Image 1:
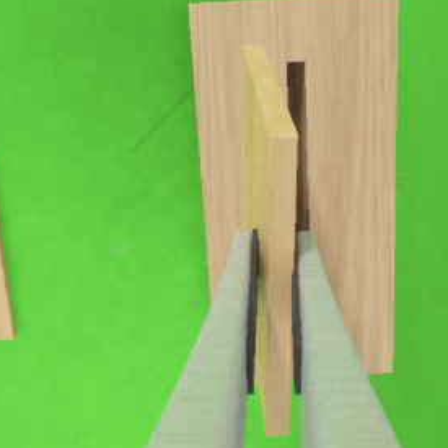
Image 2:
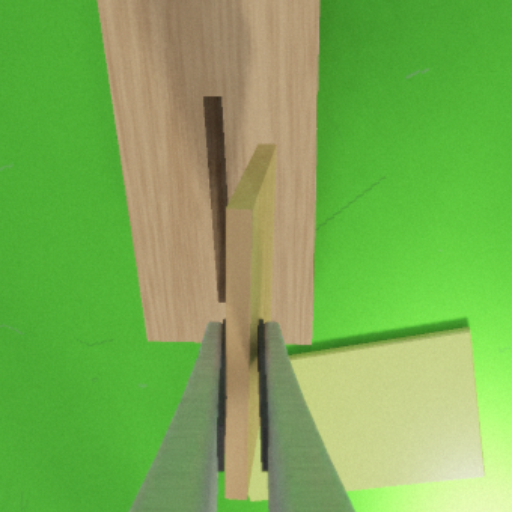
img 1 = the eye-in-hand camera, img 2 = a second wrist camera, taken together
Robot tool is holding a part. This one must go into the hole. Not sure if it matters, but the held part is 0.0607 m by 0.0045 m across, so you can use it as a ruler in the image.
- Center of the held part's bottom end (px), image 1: x=252, y=172
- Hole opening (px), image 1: x=299, y=179
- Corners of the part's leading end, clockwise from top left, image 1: x=242, y=44, x=262, y=44, x=261, y=281, x=243, y=282
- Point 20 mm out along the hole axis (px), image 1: x=309, y=198
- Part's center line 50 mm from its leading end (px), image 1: x=274, y=275
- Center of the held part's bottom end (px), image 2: x=264, y=264
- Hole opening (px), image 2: x=219, y=209
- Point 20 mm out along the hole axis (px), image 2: x=209, y=242
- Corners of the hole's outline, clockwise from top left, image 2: x=202, y=96, x=221, y=96, x=233, y=303, x=218, y=302
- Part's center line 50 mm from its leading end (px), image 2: x=243, y=347
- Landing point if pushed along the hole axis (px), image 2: x=269, y=231
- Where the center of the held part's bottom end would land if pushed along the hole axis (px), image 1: x=247, y=157
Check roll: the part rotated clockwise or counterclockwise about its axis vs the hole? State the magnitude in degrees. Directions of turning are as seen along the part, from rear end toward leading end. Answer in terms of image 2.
Clockwise, 2°
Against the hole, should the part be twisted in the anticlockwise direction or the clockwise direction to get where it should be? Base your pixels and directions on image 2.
anticlockwise
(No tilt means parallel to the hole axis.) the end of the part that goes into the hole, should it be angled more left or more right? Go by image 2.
left
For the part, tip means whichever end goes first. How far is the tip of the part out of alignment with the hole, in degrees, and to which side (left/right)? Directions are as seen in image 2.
3 degrees, right
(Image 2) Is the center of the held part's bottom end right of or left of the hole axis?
Right
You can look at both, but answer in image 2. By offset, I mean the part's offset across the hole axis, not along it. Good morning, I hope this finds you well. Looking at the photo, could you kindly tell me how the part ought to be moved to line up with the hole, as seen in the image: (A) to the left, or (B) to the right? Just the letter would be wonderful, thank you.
A
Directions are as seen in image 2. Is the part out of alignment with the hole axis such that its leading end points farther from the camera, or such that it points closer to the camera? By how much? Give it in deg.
Farther, 9°
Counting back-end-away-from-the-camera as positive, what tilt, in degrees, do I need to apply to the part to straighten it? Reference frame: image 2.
9 degrees
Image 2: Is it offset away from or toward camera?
Away
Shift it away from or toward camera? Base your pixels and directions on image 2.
Toward
